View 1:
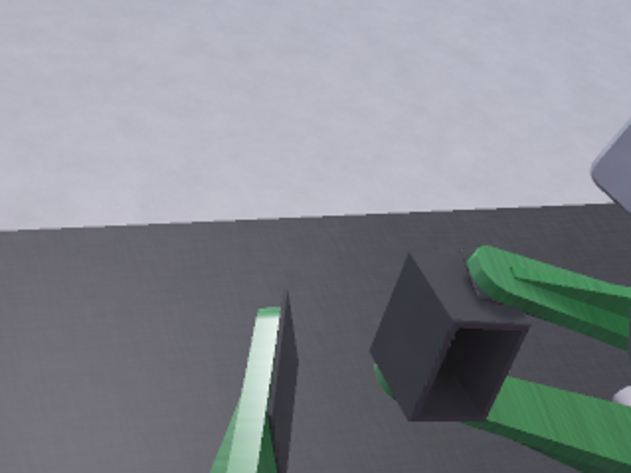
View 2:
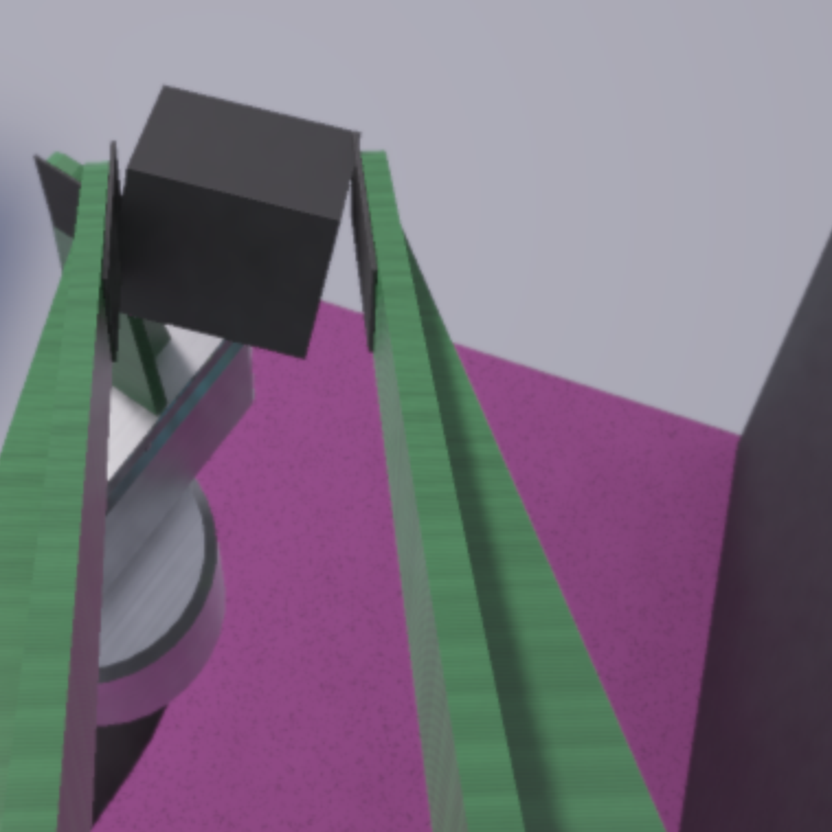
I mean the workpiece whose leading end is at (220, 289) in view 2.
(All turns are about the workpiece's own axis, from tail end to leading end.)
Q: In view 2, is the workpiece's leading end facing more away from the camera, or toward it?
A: Away
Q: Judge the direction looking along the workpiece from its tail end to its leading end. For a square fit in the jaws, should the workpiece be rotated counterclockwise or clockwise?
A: Counterclockwise
